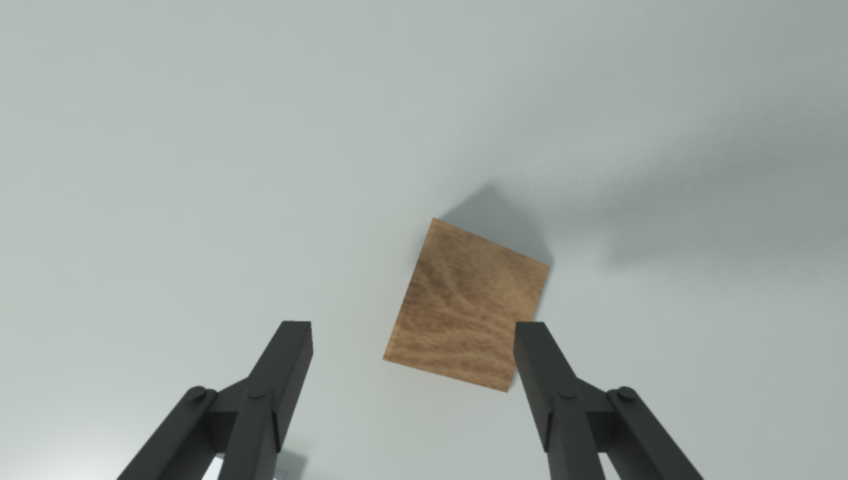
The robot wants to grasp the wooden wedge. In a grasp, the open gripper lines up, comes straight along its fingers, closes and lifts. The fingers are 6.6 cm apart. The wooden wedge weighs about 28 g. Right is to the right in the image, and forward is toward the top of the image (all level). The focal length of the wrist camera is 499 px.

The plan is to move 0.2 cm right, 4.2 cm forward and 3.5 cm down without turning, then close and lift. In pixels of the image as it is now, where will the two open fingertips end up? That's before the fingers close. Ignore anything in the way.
(337, 222) and (501, 223)

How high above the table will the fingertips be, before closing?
1.3 cm

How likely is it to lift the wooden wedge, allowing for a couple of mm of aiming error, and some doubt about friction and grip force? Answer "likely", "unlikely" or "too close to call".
unlikely
